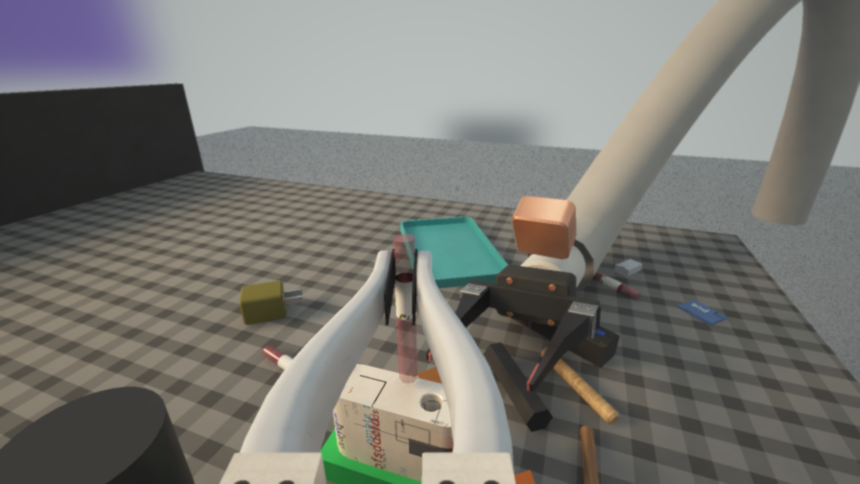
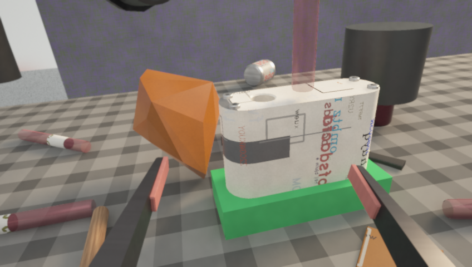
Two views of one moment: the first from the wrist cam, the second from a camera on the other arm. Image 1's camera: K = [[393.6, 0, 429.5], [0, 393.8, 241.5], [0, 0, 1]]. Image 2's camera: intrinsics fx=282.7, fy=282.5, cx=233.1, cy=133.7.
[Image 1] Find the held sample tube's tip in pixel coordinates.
[408, 377]

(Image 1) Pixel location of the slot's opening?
[431, 401]

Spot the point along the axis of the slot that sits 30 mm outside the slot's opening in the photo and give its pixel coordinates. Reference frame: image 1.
[431, 354]

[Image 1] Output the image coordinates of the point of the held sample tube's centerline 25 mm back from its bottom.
[407, 338]

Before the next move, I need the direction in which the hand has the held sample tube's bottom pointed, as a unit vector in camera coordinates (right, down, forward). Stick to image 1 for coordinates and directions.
[0.00, 0.91, 0.42]

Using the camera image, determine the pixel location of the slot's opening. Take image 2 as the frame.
[262, 97]

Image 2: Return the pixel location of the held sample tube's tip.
[302, 89]

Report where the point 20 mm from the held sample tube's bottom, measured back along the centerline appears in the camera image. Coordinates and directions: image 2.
[304, 41]

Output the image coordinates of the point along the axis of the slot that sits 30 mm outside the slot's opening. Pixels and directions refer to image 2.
[261, 26]

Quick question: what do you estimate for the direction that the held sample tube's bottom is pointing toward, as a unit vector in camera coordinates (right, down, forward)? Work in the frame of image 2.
[0.06, 0.90, 0.43]

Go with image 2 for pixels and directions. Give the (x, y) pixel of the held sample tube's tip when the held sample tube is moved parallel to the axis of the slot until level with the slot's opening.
[302, 98]

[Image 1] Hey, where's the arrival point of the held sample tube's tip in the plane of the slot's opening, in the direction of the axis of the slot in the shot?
[408, 383]

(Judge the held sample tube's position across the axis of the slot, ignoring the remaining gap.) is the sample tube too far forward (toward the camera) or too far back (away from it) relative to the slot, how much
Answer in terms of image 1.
too far back, 12.8 mm

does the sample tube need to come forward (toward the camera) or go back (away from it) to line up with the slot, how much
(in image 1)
forward, 12.8 mm

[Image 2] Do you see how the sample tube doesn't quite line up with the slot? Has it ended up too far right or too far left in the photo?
It's ended up too far right.
